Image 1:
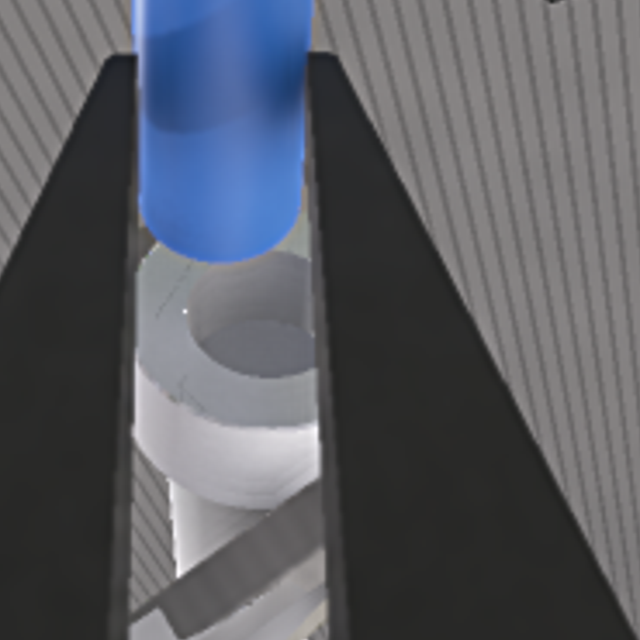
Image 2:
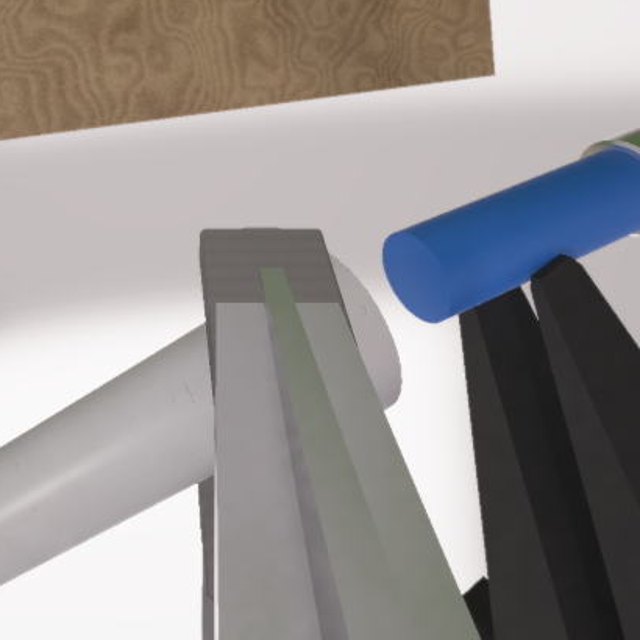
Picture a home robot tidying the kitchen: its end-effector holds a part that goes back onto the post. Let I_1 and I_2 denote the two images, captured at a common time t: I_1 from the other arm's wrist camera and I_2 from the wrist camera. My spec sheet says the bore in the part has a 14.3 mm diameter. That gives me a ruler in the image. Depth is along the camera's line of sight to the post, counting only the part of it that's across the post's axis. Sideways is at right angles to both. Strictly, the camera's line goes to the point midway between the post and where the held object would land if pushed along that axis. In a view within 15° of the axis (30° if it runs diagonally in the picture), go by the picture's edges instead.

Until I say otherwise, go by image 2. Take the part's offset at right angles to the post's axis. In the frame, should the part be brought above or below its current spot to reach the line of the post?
Above

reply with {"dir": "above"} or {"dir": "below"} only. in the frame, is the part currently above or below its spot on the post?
{"dir": "below"}

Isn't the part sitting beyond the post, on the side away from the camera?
Yes

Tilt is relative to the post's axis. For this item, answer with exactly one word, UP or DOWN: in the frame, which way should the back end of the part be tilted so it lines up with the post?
UP

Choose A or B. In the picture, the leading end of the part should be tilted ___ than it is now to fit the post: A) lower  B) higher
A
